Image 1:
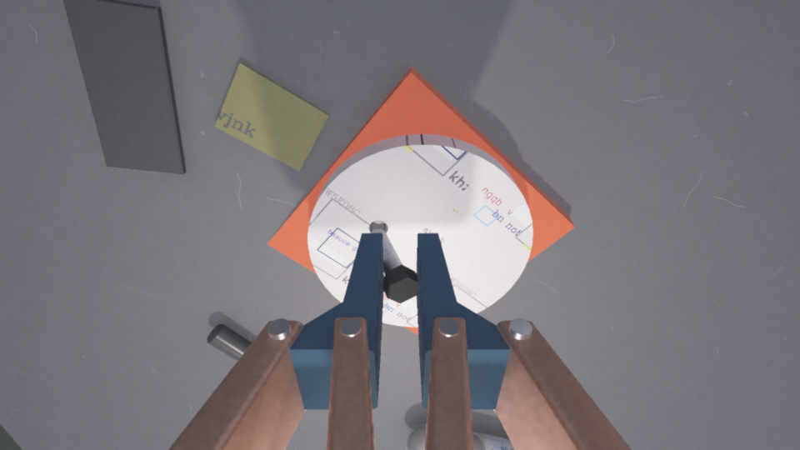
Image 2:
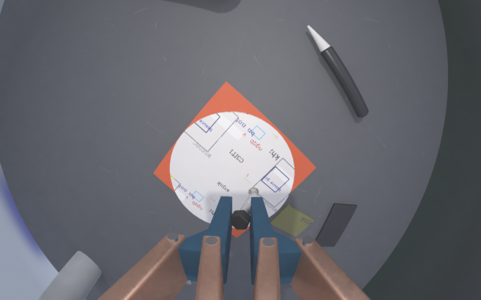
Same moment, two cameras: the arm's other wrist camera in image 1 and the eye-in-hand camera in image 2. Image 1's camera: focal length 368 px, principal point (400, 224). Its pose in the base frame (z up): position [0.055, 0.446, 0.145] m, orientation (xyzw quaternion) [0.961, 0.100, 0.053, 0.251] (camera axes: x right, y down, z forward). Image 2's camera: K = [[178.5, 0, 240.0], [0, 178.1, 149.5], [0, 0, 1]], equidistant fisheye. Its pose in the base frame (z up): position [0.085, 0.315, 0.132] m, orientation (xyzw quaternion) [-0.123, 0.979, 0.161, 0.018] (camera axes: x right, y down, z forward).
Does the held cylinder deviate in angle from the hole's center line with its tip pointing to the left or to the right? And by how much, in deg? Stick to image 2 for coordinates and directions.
18 degrees right

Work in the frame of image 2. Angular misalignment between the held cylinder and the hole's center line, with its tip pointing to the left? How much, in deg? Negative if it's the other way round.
-18

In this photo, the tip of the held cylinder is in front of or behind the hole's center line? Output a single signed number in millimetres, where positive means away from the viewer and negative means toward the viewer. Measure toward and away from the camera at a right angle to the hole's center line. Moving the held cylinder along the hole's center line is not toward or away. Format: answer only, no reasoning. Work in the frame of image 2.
0.6
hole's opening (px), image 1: (378, 228)
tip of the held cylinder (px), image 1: (377, 236)
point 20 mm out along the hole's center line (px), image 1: (375, 262)
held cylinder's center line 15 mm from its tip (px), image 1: (389, 261)
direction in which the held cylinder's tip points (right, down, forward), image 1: [-0.32, -0.51, 0.80]
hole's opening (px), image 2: (253, 191)
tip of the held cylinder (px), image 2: (253, 197)
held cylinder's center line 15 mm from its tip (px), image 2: (247, 208)
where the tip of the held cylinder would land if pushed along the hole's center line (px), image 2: (253, 192)
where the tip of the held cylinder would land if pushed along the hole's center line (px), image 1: (378, 227)
